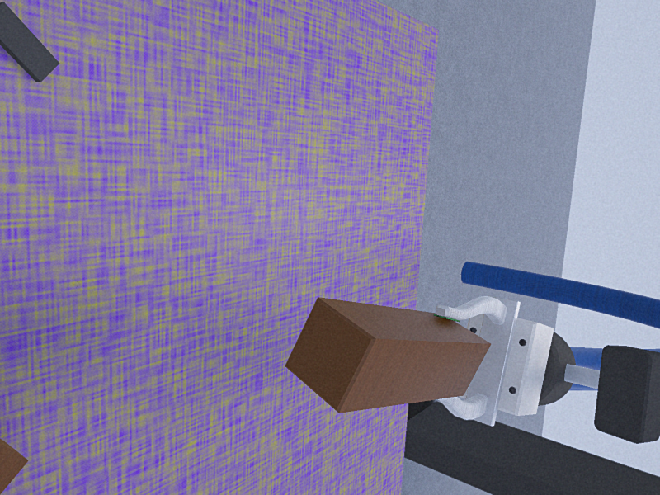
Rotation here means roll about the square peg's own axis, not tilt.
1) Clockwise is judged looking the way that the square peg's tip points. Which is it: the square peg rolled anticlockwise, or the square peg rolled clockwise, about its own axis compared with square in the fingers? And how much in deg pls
Anticlockwise, 17°

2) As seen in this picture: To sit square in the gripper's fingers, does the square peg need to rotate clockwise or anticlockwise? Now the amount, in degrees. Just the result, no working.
Anticlockwise, 17°

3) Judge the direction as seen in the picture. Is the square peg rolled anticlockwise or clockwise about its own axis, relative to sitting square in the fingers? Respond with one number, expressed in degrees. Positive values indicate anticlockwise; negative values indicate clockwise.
-17

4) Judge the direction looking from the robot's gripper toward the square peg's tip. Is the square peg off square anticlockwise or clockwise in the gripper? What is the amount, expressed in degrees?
Anticlockwise, 17°
